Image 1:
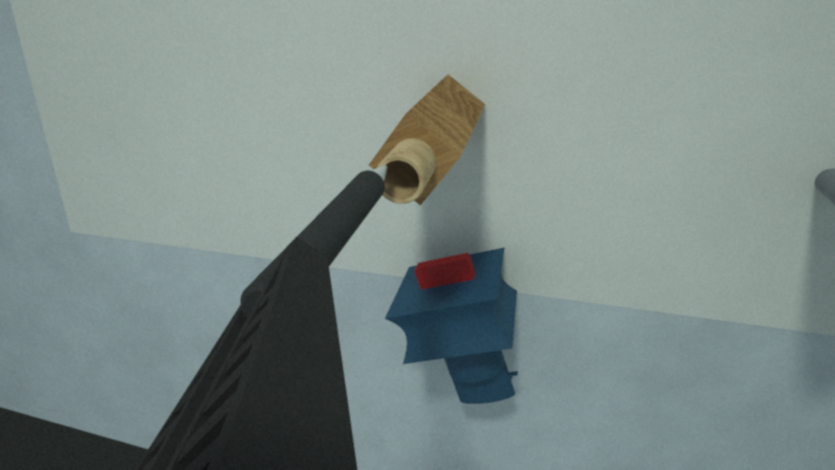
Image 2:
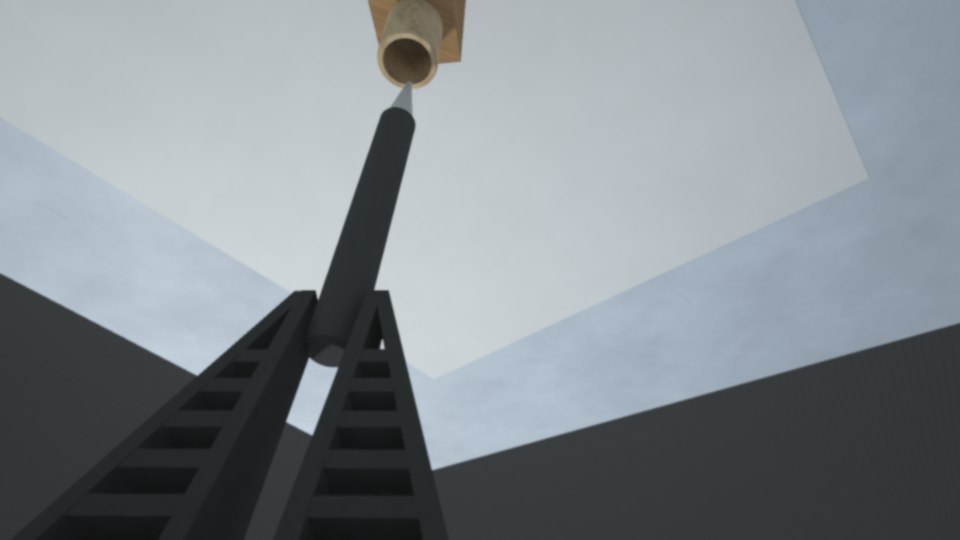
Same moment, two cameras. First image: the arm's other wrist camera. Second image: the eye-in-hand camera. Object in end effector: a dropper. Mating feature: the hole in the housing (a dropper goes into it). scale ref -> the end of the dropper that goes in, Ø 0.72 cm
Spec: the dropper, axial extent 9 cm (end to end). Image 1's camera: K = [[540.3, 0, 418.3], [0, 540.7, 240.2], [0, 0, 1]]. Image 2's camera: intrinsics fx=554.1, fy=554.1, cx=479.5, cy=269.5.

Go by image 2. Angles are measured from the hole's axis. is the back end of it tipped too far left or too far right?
left
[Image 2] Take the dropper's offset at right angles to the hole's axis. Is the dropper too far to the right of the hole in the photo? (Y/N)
Y
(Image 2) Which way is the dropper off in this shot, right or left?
It's off to the right.
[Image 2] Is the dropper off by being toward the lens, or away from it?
Away from the lens, 5.9 mm.
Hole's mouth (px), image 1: (399, 180)
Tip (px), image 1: (385, 167)
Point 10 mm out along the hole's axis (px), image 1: (391, 190)
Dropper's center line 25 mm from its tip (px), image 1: (364, 191)
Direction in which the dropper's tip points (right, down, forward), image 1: [0.17, -0.39, 0.91]
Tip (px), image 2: (409, 83)
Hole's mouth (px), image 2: (407, 62)
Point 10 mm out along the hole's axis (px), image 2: (403, 80)
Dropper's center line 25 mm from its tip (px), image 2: (394, 134)
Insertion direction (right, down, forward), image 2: [0.02, -0.73, 0.68]
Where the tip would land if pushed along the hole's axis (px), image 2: (409, 83)
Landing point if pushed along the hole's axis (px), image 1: (385, 167)
